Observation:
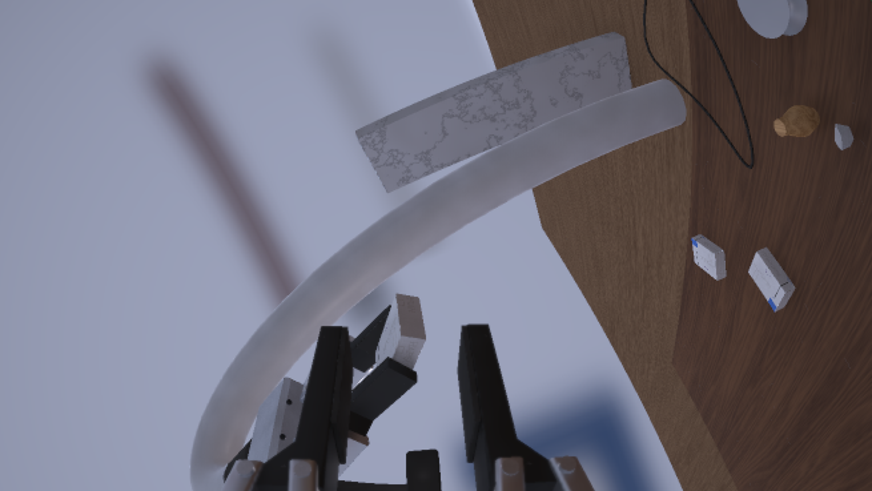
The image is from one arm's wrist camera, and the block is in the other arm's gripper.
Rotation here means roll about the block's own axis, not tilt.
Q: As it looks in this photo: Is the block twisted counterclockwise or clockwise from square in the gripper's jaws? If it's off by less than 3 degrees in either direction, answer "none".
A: counterclockwise
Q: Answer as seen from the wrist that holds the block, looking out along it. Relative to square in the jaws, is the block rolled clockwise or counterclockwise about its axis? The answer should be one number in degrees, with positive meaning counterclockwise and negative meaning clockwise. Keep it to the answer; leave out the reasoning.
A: -4.7
